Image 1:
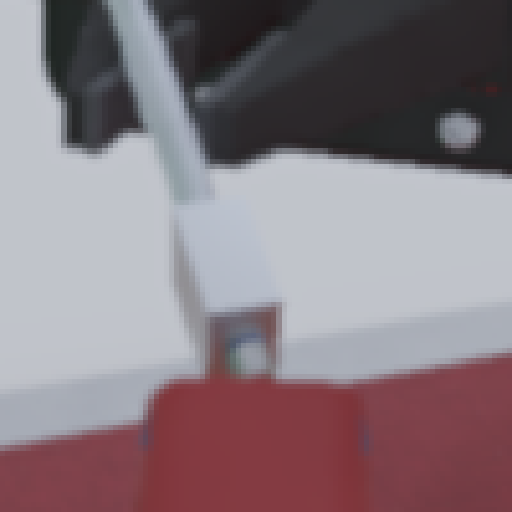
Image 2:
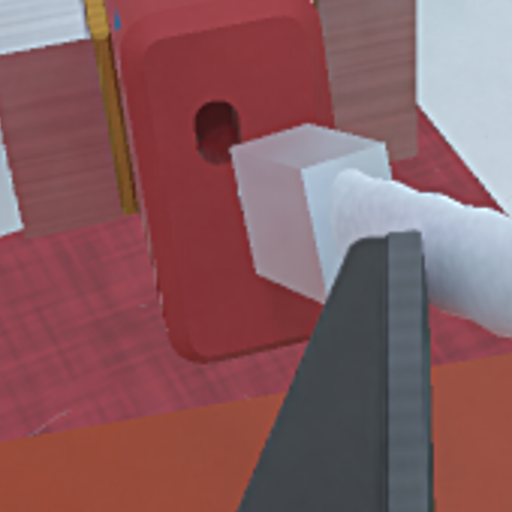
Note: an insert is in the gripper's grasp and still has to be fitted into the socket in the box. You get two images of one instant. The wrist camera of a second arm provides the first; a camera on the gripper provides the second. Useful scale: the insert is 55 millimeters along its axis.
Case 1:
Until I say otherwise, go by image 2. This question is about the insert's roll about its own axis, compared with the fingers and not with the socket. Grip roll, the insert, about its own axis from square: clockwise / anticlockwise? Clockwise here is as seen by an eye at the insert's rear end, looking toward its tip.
anticlockwise

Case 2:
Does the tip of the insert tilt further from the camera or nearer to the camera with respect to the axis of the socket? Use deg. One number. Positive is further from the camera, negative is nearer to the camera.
11

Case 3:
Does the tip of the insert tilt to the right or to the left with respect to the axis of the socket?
left

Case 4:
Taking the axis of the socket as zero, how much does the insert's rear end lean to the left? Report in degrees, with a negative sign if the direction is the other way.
-18
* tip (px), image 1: (259, 391)
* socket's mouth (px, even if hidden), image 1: (274, 478)
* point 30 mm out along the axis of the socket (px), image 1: (275, 257)
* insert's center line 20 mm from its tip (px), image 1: (198, 213)
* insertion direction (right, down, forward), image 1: [-0.03, 0.51, -0.86]
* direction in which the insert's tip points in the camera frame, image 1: [0.24, 0.68, -0.69]
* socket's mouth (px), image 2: (218, 132)
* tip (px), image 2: (256, 188)
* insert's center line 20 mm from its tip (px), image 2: (378, 231)
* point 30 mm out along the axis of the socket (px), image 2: (286, 326)
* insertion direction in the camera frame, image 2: [-0.26, -0.29, 0.92]
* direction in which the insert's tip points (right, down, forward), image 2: [-0.48, 0.00, 0.88]
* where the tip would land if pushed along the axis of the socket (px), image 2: (234, 130)
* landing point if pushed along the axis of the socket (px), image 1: (257, 478)

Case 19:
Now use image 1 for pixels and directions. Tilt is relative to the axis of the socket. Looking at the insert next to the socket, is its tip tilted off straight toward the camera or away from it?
Its tip is tilted off away from the camera.

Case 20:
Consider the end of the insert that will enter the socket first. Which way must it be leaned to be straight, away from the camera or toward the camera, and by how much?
Toward the camera, 14°
